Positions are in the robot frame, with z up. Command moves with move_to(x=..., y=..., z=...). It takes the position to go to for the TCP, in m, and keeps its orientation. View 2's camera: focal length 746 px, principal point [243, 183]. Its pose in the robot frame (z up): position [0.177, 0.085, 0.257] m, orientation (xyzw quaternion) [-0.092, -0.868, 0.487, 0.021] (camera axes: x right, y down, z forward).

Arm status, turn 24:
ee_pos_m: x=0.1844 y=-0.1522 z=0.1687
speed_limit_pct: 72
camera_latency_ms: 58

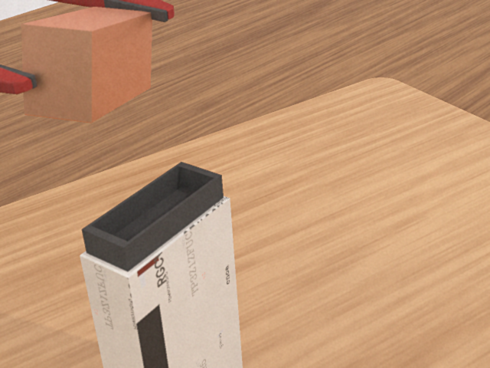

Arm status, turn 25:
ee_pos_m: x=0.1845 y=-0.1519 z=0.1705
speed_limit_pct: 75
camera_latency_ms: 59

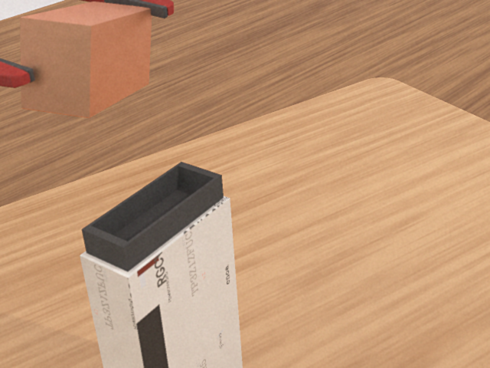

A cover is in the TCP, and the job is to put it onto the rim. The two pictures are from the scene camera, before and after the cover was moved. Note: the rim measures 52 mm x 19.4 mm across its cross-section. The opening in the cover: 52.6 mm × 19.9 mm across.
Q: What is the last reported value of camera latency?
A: 59 ms
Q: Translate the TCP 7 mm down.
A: move_to(x=0.1845, y=-0.1519, z=0.1635)
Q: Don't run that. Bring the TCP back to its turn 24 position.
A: move_to(x=0.1844, y=-0.1522, z=0.1687)
